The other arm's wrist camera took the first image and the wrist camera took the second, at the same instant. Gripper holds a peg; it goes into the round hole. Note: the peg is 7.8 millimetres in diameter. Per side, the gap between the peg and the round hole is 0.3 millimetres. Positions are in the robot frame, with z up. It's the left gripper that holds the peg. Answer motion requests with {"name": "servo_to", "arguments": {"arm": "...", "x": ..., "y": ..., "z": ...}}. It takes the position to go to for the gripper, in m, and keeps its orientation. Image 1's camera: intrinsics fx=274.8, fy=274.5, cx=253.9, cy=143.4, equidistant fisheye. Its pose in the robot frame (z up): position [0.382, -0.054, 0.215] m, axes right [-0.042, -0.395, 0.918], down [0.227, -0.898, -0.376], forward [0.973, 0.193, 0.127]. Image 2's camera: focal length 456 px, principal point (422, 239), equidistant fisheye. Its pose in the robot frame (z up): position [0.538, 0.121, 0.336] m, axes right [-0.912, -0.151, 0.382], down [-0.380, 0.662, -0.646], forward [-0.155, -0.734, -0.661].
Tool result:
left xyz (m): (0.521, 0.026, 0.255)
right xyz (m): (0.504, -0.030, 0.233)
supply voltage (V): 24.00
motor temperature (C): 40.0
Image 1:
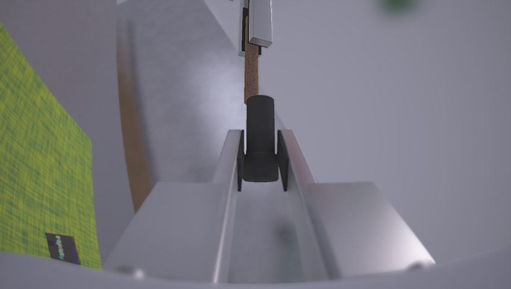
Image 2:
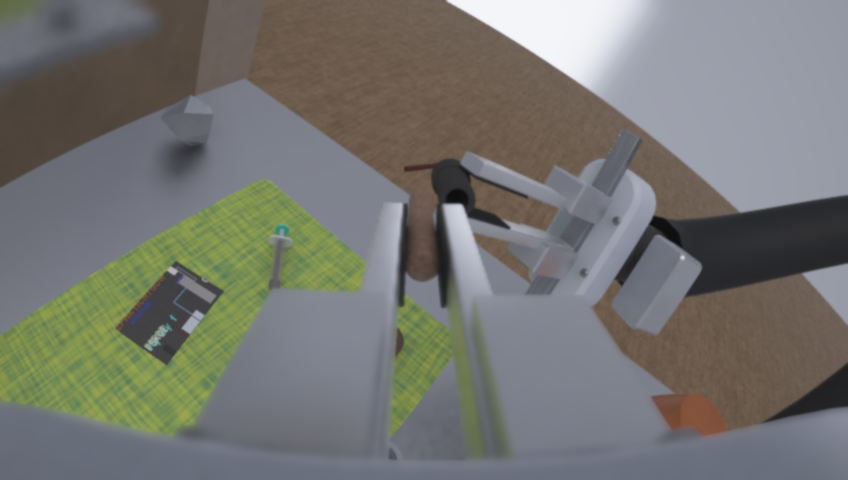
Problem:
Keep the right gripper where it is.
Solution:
{"name": "servo_to", "arguments": {"arm": "right", "x": 0.504, "y": -0.030, "z": 0.233}}
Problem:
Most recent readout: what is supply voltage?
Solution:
24.00 V
